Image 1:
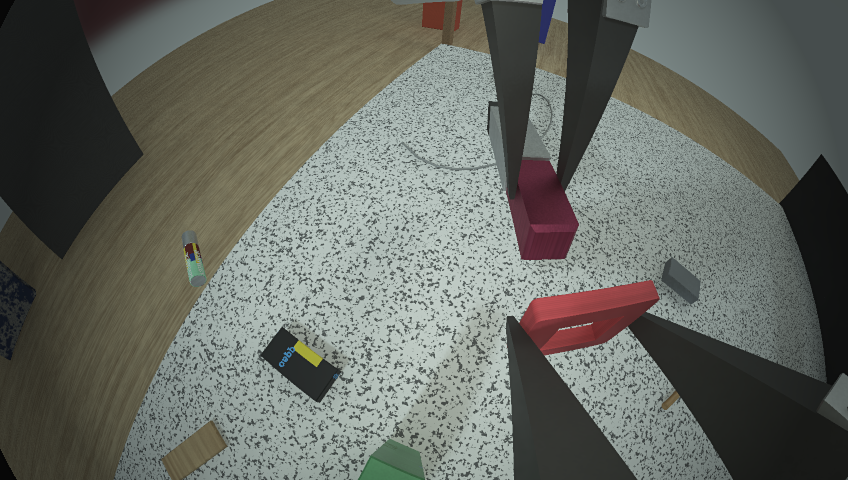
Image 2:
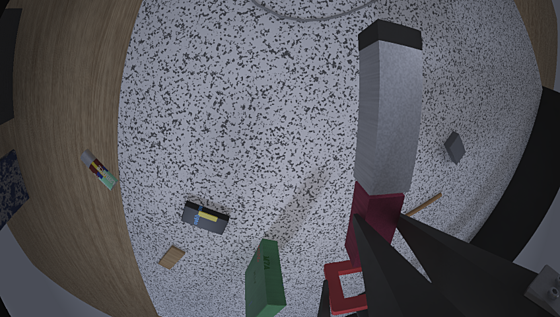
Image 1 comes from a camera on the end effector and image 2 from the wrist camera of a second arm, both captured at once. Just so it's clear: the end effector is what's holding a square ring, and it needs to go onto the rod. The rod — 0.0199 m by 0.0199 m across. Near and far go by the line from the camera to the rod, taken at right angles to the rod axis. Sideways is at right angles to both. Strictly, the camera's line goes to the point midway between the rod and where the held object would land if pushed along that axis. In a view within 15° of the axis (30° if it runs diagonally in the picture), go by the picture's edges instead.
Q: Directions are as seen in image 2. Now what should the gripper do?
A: Tilt the square ring's tail end 8° towards the camera, pivoting on its leading end. Shift the square ring 1 mm left and 4 mm towards the camera. Then guide it straight on.
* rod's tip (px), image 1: [550, 246]
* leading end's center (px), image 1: [575, 317]
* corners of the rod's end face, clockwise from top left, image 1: [535, 232], [574, 232], [563, 259], [527, 260]
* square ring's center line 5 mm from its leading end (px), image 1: [578, 330]
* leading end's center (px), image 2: [356, 281]
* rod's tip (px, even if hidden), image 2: [363, 256]
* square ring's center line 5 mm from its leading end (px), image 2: [355, 284]
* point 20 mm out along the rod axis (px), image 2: [356, 276]
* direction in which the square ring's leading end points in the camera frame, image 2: [-0.08, -0.91, -0.40]
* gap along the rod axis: 30 mm
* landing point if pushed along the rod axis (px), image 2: [366, 252]
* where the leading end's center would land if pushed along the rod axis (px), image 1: [556, 251]
